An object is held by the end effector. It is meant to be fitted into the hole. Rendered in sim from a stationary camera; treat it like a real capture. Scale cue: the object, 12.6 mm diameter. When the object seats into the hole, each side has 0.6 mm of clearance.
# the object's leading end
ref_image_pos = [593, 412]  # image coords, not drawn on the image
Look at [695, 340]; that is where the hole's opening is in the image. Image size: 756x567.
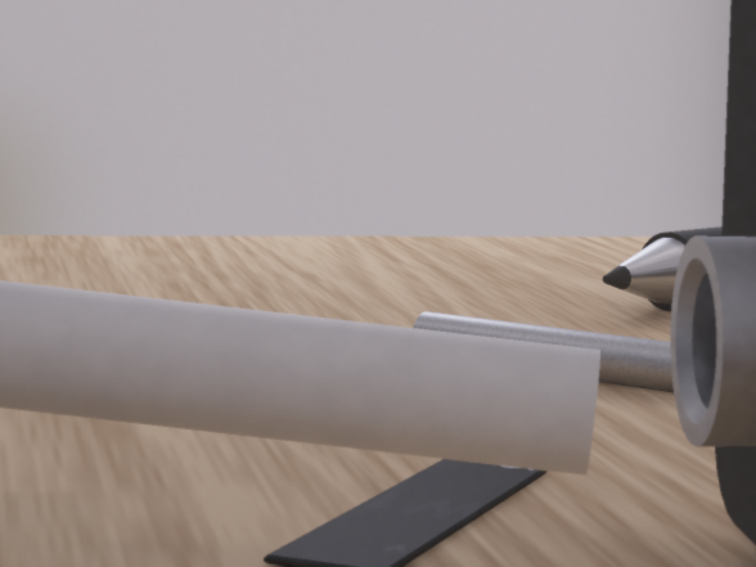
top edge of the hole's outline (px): [694, 272]
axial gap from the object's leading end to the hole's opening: 10 mm
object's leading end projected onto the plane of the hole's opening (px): [692, 412]
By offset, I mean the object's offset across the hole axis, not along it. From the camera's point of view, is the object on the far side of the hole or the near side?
The far side
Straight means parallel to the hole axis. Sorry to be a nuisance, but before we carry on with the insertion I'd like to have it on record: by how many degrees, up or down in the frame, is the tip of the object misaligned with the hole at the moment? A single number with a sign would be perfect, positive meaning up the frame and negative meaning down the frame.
-6°
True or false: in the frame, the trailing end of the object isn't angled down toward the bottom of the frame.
True
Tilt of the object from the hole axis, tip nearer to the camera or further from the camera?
nearer
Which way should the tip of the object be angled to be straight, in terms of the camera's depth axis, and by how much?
Away from the camera, 10°
